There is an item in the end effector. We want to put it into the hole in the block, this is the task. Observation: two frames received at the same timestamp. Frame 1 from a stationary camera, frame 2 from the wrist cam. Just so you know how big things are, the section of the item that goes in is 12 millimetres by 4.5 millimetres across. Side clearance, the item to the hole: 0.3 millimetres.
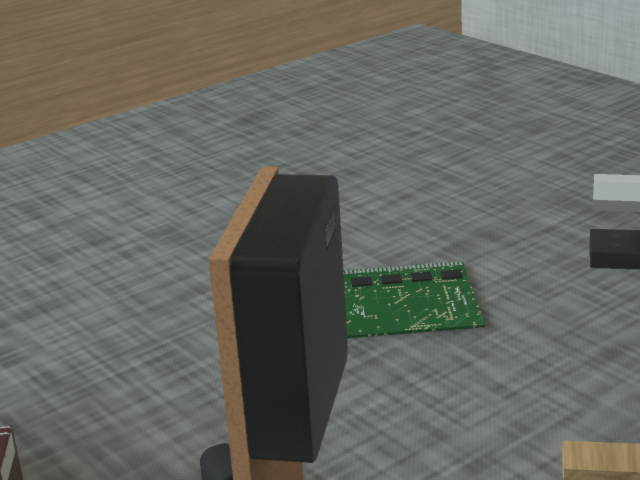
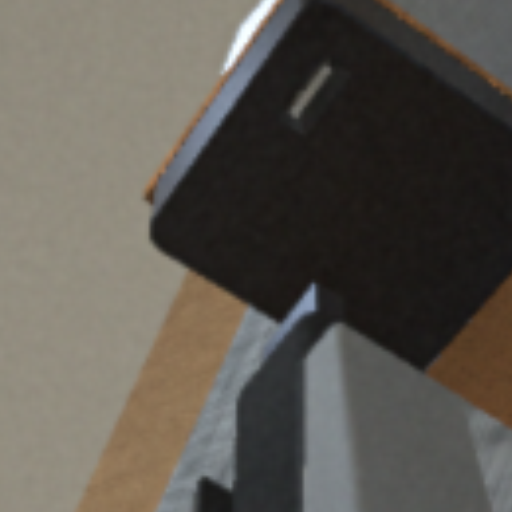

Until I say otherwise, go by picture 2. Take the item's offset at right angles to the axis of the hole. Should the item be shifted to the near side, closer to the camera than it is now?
Yes
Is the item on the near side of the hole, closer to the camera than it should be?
No
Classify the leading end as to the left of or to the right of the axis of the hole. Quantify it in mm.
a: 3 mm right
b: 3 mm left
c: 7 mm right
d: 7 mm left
b
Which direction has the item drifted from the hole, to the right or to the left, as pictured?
It has drifted to the left.
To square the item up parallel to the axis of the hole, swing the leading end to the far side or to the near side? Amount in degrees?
0°
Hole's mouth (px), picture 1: (330, 228)
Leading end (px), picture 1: (590, 248)
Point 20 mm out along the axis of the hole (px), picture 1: (411, 230)
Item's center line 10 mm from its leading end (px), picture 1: (633, 249)
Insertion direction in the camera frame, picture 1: [-0.98, -0.03, 0.19]
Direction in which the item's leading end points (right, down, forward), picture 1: [-0.98, -0.03, 0.19]
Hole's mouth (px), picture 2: (315, 96)
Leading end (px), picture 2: (302, 324)
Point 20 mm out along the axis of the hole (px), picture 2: (317, 149)
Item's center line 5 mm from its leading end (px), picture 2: (303, 344)
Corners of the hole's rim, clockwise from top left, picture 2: (325, 55), (351, 74), (305, 136), (279, 119)
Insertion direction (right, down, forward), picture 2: [-0.01, -0.62, 0.78]
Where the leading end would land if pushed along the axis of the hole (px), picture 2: (299, 126)
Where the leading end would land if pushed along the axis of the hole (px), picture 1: (326, 240)
